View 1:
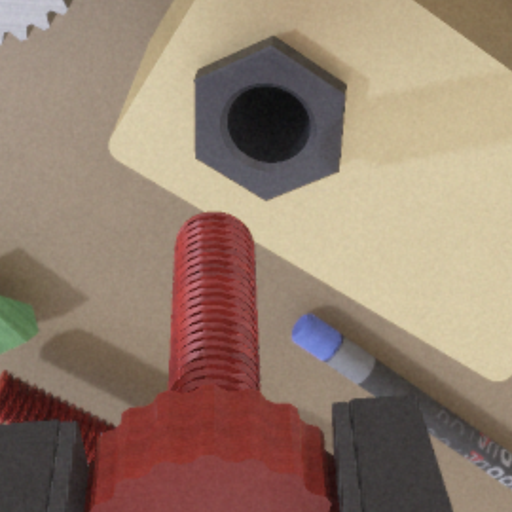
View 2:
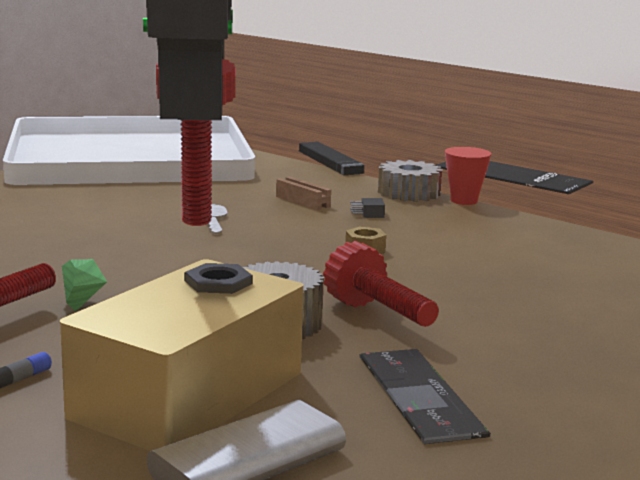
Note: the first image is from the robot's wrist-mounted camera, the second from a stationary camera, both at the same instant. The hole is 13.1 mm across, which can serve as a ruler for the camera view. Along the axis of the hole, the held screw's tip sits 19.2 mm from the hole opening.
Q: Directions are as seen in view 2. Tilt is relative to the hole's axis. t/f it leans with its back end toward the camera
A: true

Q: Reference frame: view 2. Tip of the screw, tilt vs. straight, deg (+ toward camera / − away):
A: -7°

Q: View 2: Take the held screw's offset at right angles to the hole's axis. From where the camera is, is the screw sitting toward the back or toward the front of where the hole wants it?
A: back

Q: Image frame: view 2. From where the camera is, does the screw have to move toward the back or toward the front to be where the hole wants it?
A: front
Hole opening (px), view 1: (268, 128)
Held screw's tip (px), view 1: (214, 243)
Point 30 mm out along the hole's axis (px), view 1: (246, 234)
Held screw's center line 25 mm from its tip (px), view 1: (214, 346)
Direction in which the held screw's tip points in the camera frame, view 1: [-0.09, -0.67, 0.73]
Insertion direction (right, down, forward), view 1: [0.04, -0.68, 0.73]
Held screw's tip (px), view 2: (196, 220)
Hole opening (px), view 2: (218, 272)
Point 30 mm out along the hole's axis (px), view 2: (218, 198)
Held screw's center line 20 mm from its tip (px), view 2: (196, 172)
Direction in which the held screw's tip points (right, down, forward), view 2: [-0.04, 0.90, 0.43]
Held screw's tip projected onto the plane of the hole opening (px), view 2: (196, 266)
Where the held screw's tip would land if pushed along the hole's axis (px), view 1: (230, 177)
